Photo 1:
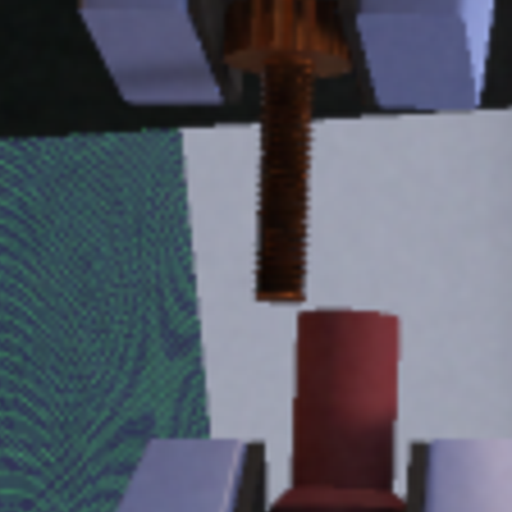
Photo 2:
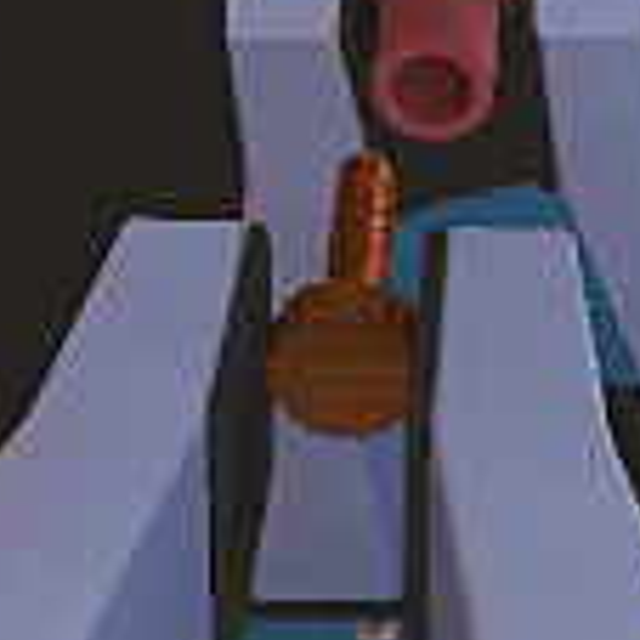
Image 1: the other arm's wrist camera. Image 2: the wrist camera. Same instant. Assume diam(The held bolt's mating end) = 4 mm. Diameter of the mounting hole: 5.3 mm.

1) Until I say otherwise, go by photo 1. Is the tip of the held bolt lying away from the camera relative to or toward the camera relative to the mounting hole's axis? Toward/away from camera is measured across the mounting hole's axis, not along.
toward
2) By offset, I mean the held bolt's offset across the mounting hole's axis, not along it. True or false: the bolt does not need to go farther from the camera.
False
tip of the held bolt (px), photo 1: (279, 300)
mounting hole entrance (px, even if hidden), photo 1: (348, 316)
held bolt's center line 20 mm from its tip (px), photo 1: (289, 27)
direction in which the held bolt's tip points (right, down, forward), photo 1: [-0.03, 1.00, -0.05]
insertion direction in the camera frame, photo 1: [-0.04, 1.00, -0.05]
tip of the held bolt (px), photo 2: (367, 175)
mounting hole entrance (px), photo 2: (432, 89)
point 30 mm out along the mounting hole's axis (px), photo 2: (409, 382)
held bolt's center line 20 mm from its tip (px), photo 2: (346, 366)
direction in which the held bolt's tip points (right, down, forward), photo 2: [0.02, -0.61, 0.80]
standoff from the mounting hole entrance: 0.000 m
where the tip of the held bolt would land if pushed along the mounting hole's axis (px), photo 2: (367, 174)
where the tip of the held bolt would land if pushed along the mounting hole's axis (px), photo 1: (279, 302)
